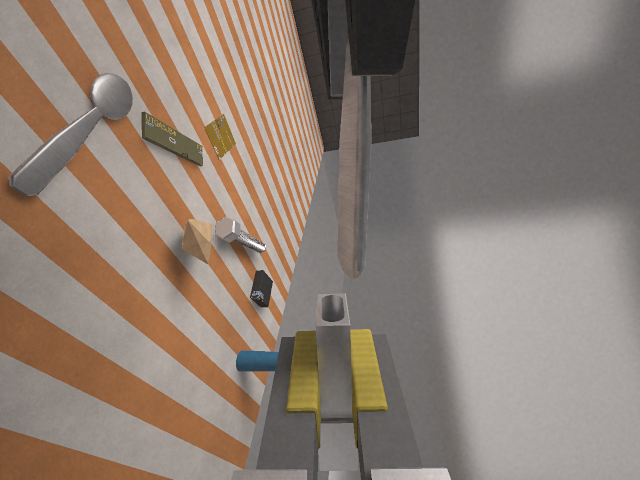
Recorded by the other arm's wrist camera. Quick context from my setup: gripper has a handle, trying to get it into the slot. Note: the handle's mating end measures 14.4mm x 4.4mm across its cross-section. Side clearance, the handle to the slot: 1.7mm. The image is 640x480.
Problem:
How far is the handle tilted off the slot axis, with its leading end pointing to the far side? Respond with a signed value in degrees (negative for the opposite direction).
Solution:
+2
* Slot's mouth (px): (332, 307)

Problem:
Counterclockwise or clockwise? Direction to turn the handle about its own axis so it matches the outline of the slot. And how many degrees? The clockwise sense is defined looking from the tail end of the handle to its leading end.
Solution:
Clockwise, 21 degrees
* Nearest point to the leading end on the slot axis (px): (330, 274)

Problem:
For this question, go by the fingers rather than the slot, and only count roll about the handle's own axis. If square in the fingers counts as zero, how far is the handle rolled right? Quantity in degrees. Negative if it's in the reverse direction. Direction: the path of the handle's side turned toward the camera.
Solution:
+10
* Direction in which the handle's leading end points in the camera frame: [0.00, 0.95, 0.30]
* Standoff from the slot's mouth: 1.20 cm

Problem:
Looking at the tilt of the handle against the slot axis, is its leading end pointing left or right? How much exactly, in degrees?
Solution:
Left, 3 degrees

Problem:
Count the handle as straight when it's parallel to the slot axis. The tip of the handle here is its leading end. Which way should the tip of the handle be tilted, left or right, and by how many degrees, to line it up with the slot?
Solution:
Right, 3 degrees
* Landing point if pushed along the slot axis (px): (350, 306)
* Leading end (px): (350, 273)
